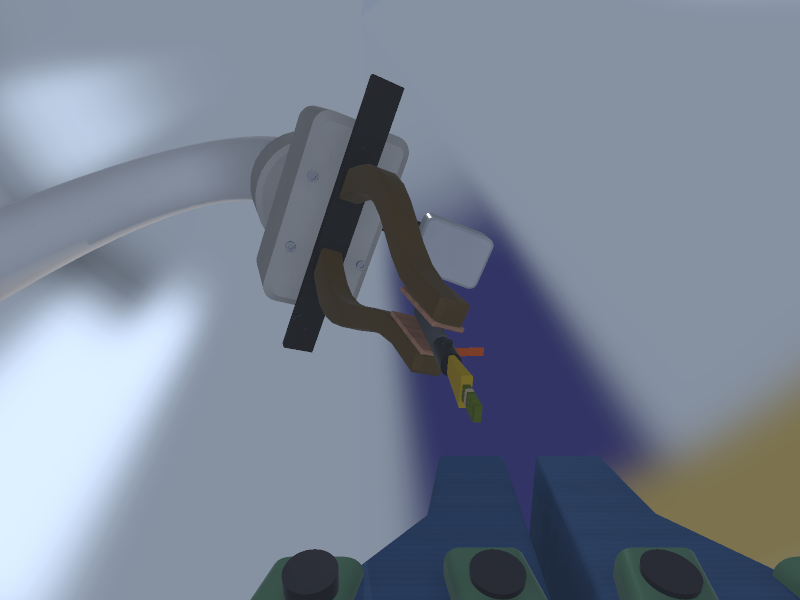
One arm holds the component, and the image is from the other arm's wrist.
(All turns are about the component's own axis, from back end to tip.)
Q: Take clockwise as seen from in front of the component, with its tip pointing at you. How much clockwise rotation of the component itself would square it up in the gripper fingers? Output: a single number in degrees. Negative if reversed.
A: 18
